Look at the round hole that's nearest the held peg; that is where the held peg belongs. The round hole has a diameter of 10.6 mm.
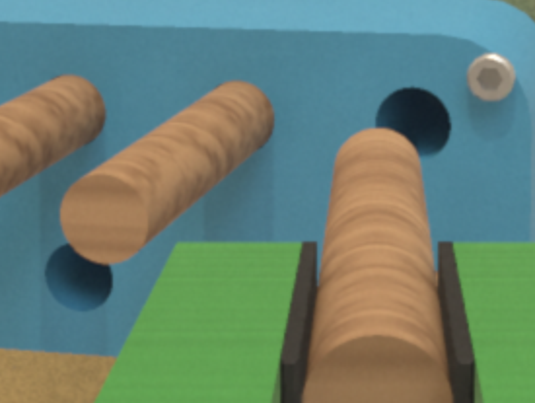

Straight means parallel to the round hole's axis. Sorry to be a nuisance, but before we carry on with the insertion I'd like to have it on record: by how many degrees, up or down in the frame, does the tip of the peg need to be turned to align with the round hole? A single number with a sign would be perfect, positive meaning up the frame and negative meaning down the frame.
+4°

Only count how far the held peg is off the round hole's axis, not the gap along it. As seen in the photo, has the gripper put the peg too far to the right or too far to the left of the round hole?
It has put it too far to the right.

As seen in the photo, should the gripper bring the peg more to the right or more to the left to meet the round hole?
It should bring it more to the left.

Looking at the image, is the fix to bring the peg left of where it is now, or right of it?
The fix is to bring it left.

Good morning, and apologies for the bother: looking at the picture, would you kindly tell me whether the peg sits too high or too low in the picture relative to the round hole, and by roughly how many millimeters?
Too high, by 1.8 mm

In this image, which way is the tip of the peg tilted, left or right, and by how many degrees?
Left, 12 degrees
